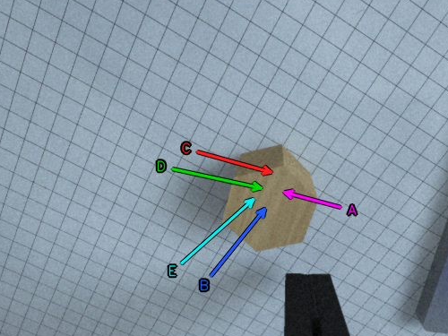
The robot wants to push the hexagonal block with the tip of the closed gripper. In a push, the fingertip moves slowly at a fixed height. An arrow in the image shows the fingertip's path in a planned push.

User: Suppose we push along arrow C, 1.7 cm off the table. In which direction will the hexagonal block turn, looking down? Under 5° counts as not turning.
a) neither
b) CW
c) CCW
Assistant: b
